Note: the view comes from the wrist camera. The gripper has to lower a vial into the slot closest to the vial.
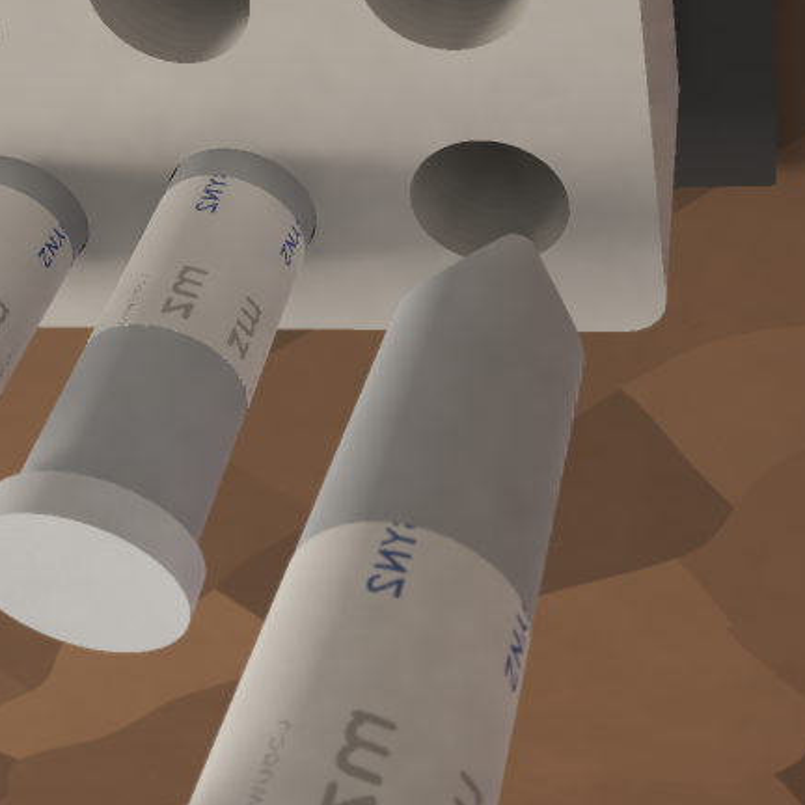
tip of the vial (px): (515, 252)
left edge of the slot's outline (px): (410, 187)
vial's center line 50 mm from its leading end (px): (437, 507)
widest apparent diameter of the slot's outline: 161 px
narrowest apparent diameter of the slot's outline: 120 px
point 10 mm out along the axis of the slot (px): (479, 246)
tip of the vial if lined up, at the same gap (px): (468, 296)
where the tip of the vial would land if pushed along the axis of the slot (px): (532, 160)
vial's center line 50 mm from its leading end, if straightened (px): (457, 556)
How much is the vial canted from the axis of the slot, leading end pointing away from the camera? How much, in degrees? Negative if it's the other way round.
9
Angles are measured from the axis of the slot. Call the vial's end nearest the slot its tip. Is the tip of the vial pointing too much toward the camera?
No
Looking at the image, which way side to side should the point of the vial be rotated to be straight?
Left
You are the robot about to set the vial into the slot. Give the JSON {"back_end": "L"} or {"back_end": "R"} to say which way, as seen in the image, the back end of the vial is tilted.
{"back_end": "L"}
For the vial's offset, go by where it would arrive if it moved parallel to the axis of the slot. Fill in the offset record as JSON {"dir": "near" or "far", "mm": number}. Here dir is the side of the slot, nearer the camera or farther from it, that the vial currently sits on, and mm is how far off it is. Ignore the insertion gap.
{"dir": "near", "mm": 11}
